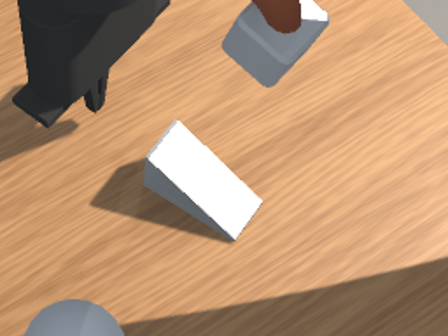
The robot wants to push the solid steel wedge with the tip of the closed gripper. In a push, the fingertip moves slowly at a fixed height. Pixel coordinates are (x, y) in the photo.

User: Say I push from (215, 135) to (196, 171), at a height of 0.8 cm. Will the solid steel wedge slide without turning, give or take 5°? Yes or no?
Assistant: Yes
